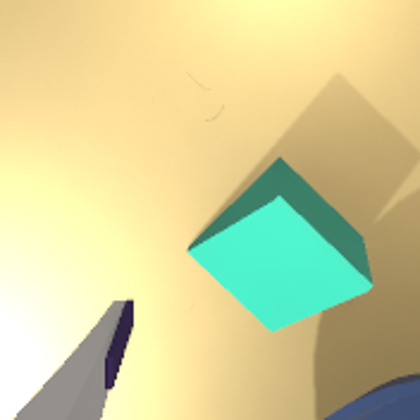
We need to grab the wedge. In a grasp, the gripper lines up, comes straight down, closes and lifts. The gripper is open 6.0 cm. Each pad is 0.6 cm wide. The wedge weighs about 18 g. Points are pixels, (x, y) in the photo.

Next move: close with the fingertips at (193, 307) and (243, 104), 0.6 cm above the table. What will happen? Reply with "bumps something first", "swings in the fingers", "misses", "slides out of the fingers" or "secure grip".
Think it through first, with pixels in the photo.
Way in: clear.
The fingers overlap it by 0.7 cm from their tips.
They meet a corner or a slope.
That's too steep for friction to hold.
Answer: slides out of the fingers
